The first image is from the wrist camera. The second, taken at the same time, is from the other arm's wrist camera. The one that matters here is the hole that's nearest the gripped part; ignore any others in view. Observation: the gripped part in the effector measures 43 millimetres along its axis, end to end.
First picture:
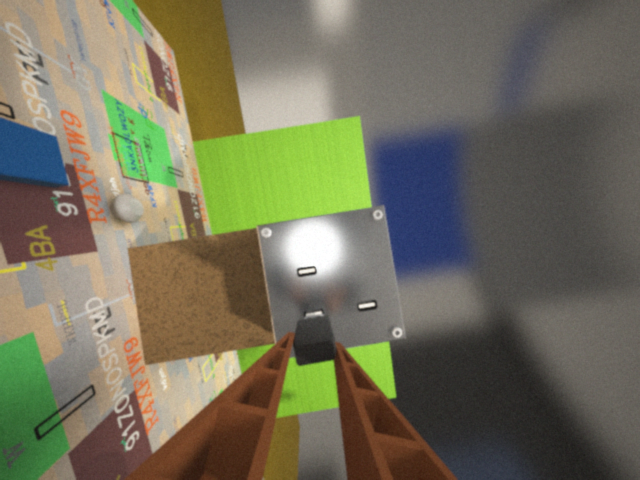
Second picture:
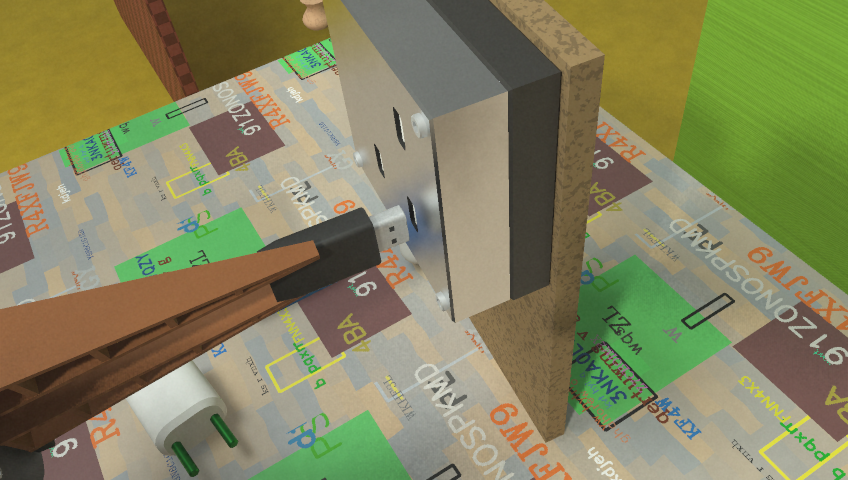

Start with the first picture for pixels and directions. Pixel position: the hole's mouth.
[313, 314]
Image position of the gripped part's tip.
[314, 319]
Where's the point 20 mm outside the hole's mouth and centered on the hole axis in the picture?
[313, 325]
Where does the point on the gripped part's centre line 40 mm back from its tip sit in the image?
[314, 349]
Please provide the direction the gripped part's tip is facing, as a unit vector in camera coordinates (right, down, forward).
[-0.01, 0.01, 1.00]
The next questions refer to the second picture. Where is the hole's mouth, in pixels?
[412, 214]
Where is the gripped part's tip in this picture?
[404, 222]
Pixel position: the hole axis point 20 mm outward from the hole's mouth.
[350, 238]
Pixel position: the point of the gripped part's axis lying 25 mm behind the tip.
[326, 253]
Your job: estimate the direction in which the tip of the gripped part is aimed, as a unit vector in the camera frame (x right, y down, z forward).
[0.91, -0.37, 0.21]
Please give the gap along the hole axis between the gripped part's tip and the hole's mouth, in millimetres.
4 mm
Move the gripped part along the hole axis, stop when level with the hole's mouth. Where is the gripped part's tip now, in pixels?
[415, 218]
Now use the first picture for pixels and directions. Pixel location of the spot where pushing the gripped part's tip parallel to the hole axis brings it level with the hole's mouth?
[314, 317]
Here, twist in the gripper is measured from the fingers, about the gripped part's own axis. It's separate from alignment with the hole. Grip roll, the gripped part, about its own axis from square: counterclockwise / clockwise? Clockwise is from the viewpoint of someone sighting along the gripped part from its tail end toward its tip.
counterclockwise
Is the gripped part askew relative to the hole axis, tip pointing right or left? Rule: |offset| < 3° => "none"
none
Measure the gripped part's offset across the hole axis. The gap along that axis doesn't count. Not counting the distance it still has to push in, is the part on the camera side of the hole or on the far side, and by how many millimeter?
On the far side, 2 mm.
